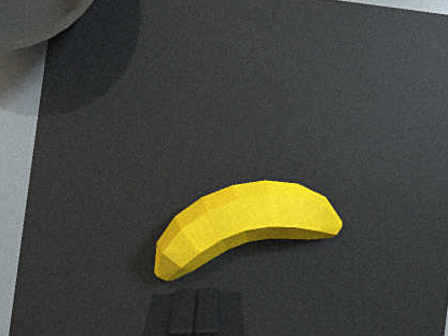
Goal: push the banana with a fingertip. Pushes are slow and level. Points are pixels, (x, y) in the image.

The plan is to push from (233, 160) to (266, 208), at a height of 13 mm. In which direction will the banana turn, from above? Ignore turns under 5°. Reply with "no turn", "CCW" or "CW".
CW
